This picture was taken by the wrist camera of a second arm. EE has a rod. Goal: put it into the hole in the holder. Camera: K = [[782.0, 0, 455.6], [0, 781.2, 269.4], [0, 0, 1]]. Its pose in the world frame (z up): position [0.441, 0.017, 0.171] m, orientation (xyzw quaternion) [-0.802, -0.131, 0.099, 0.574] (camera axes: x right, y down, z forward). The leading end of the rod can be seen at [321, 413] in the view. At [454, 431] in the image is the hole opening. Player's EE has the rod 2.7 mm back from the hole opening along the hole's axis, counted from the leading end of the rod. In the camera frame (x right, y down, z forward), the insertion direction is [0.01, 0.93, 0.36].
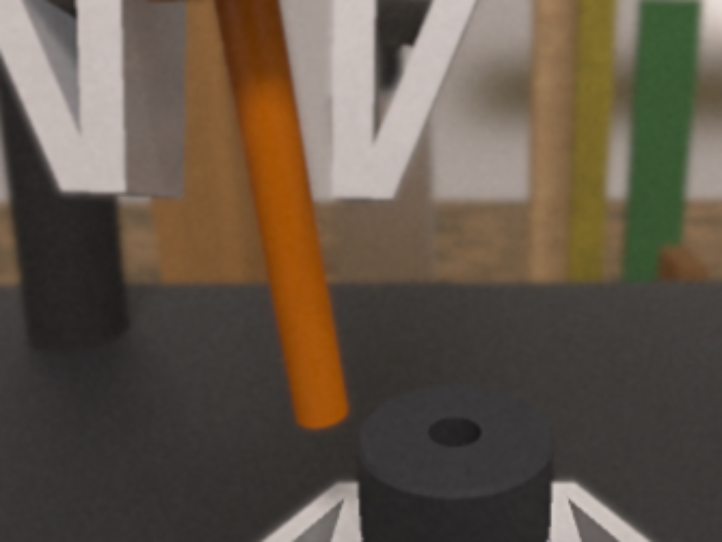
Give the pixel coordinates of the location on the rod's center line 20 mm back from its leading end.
[278, 171]
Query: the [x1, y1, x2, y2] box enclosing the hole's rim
[428, 417, 481, 446]
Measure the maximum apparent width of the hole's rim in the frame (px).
53
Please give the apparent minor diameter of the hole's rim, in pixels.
29
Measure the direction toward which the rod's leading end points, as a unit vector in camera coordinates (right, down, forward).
[0.09, 0.92, 0.39]
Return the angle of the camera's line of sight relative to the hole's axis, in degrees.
57
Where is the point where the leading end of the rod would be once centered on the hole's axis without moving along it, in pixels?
[454, 403]
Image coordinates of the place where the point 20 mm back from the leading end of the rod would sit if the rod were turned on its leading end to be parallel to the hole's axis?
[302, 168]
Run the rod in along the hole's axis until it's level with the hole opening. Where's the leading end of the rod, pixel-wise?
[324, 441]
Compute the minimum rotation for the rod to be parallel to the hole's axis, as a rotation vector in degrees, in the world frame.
[-3, 4, 0]
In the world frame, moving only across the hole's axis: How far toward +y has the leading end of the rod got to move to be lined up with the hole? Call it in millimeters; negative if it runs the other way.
+4.7
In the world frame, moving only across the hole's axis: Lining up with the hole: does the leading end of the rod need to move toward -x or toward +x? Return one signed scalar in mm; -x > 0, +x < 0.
-9.6
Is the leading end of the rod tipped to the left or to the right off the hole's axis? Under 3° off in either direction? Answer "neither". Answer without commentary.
Right
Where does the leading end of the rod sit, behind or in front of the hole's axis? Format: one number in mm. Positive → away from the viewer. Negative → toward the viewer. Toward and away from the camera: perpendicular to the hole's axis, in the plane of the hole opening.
-0.2
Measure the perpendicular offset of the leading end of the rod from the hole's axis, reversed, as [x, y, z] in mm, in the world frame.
[9.6, 4.7, 0.0]
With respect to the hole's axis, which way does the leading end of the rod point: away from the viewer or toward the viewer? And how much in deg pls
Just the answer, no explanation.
1° away
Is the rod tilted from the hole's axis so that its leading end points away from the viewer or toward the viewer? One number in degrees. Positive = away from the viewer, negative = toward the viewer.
+1
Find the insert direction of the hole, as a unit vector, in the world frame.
[-0.02, 0.04, -1.00]
